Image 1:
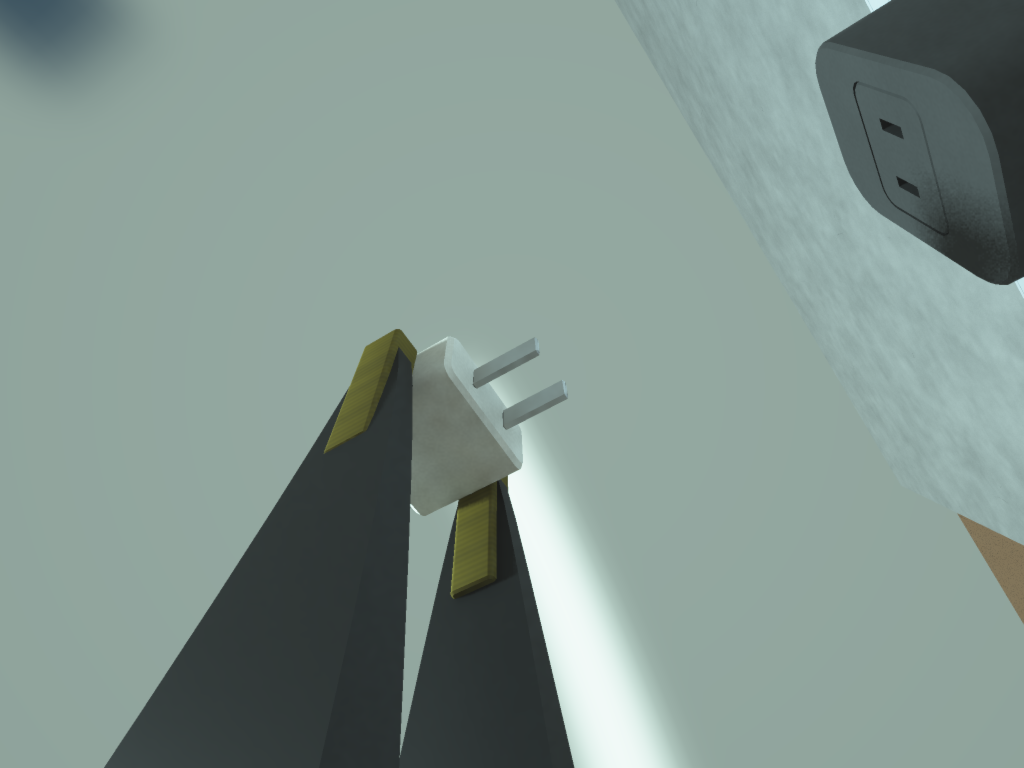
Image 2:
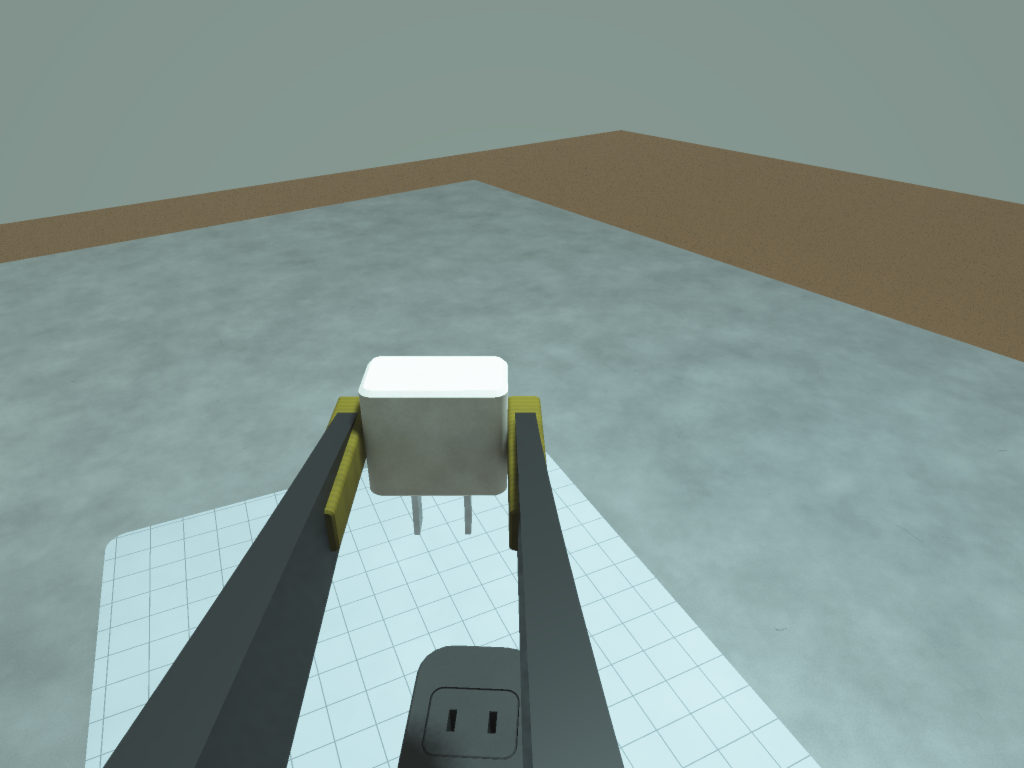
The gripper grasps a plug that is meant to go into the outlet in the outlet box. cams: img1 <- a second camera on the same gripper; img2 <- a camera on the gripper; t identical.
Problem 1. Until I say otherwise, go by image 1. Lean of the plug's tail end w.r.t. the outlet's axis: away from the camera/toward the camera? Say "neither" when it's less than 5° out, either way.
neither
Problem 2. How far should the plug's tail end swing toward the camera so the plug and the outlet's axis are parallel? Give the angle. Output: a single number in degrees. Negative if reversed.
-0.4
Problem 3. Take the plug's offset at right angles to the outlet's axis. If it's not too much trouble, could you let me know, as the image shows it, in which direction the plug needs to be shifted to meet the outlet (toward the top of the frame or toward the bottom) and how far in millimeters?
Toward the top of the frame, 2.7 mm
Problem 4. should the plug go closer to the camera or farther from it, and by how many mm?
closer to the camera, 3.6 mm
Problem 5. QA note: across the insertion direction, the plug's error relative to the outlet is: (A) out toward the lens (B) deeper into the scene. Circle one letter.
B
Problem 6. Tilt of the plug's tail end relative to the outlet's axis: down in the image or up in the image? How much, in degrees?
up, 1.2°
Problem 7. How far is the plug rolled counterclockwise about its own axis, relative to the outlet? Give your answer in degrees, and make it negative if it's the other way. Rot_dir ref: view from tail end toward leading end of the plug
4.2
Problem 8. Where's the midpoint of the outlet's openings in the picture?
[899, 158]
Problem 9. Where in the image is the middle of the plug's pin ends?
[552, 367]
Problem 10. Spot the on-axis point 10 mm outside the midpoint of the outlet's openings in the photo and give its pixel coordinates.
[847, 187]
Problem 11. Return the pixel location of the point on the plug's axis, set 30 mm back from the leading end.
[439, 426]
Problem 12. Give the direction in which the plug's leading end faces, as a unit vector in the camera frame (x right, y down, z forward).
[0.86, -0.45, -0.24]
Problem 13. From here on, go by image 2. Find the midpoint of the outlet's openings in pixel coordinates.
[472, 721]
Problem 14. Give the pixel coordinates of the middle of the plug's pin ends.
[443, 527]
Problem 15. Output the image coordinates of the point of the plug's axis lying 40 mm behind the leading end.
[436, 391]
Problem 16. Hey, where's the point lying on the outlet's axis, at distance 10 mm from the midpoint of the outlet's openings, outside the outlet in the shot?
[470, 701]
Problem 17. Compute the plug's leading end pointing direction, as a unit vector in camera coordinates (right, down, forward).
[-0.01, 0.87, 0.50]
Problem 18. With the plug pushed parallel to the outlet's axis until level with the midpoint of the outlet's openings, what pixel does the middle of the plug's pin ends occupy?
[459, 715]
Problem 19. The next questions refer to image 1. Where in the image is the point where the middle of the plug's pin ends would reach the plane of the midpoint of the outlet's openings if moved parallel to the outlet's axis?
[900, 174]
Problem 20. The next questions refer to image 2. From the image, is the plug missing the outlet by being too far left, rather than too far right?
Yes
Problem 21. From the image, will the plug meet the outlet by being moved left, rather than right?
No
